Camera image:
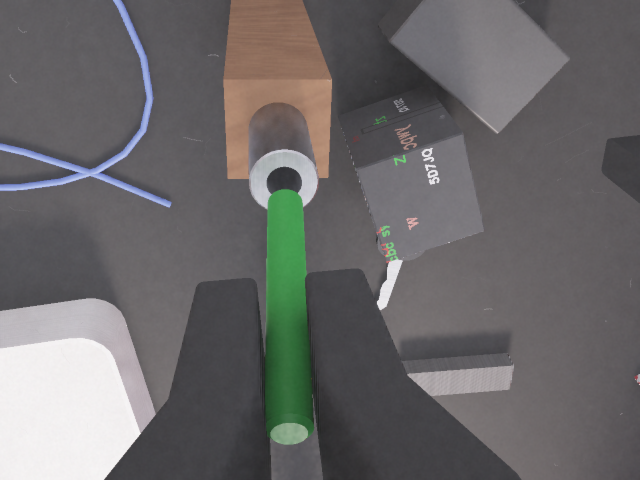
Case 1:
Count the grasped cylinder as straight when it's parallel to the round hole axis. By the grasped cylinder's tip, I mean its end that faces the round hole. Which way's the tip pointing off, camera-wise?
Toward the camera.
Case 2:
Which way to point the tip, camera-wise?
Away from the camera.
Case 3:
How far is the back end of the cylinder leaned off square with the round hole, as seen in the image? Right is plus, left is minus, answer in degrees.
-3°
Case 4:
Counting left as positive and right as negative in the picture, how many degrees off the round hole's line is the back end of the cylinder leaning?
3°
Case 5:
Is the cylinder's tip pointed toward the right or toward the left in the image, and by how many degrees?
Toward the right, 3°
